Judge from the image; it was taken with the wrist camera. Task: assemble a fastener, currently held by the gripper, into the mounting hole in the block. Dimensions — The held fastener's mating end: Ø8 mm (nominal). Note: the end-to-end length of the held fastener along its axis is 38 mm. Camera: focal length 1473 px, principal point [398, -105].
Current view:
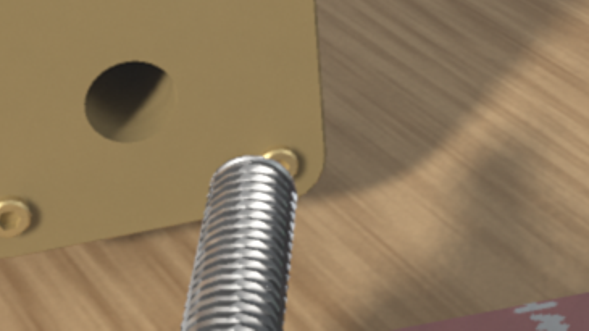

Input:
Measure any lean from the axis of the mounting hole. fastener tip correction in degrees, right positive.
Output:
-16
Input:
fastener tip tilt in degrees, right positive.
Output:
16
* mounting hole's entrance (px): [131, 102]
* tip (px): [253, 190]
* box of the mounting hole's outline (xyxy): [84, 60, 177, 142]
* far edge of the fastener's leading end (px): [263, 225]
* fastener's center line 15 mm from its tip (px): [236, 302]
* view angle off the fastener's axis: 36°
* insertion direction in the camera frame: [-0.28, -0.36, 0.89]
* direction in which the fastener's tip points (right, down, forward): [0.00, -0.41, 0.91]
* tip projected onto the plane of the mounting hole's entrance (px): [216, 86]
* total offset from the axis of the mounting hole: 9 mm
